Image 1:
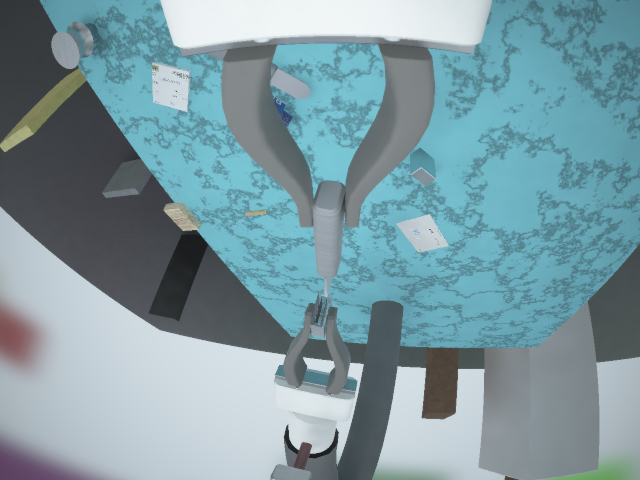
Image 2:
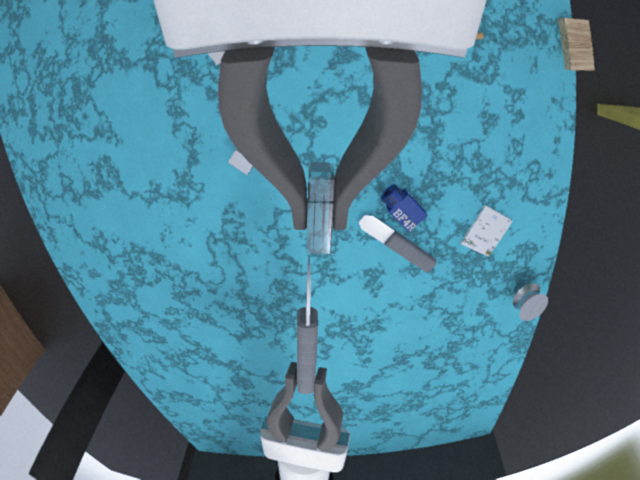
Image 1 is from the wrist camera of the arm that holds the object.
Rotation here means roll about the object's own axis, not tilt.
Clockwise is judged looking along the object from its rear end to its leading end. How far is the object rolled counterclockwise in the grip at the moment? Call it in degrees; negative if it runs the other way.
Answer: -14
